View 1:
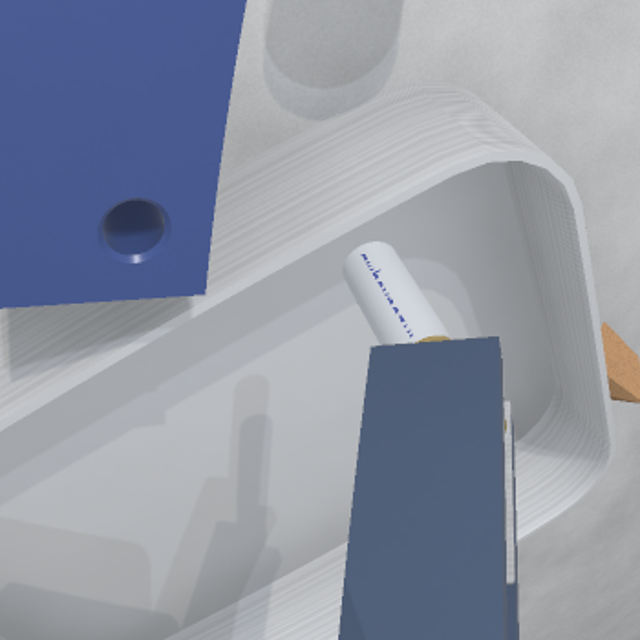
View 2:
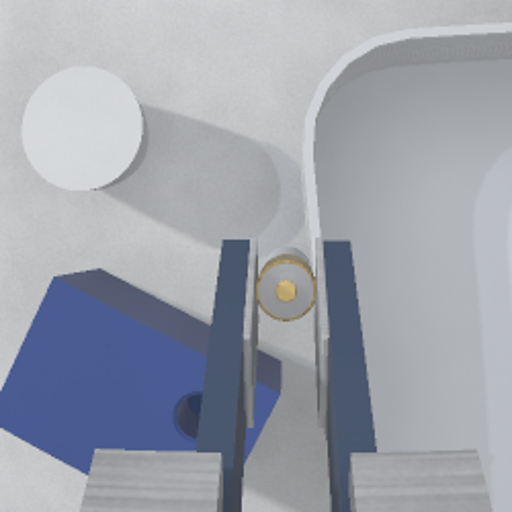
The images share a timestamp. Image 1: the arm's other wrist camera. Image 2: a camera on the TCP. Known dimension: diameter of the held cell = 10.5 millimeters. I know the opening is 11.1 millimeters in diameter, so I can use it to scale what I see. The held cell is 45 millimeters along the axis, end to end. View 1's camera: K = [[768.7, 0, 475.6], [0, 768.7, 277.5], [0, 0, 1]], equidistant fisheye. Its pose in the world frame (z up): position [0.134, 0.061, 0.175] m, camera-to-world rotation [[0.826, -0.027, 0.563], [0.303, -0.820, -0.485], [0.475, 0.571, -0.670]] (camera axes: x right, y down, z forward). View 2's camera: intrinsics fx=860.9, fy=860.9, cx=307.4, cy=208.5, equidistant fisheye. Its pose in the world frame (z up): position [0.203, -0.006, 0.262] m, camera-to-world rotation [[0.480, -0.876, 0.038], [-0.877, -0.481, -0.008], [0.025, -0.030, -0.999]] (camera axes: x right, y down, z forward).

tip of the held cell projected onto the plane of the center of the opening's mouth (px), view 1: (349, 235)
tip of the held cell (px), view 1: (369, 264)
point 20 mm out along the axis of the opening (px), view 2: (190, 437)
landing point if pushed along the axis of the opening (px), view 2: (287, 268)

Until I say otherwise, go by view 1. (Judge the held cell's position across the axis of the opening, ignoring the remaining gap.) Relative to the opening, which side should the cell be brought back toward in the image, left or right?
Left
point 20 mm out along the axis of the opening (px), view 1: (152, 301)
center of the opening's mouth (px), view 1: (134, 231)
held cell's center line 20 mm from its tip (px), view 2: (286, 278)
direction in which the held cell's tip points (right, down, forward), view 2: [-0.02, -0.01, 1.00]
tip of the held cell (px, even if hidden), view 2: (287, 269)
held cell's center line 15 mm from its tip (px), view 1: (399, 315)
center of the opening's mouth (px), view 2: (199, 417)

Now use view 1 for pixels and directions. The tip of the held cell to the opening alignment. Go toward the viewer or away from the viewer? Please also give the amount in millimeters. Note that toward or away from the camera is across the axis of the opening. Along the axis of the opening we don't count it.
21.8 mm toward

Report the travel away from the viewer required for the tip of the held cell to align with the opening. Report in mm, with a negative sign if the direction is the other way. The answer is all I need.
-21.8
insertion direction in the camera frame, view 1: [-0.47, -0.57, 0.67]
